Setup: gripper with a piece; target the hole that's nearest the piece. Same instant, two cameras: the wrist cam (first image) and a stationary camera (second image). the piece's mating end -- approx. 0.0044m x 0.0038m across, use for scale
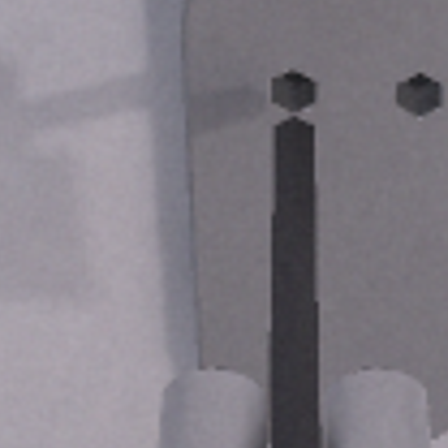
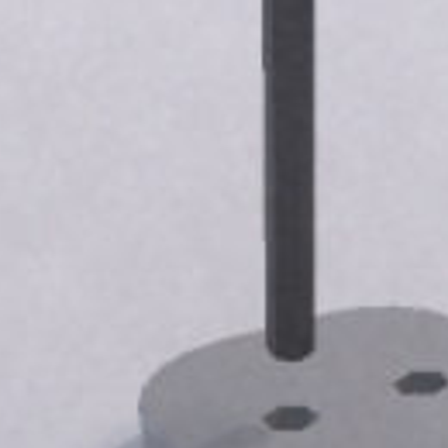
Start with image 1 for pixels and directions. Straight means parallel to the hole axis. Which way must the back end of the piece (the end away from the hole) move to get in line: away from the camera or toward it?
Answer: Toward it

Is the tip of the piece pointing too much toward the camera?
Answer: Yes

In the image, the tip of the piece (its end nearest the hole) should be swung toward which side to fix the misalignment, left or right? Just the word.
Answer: right
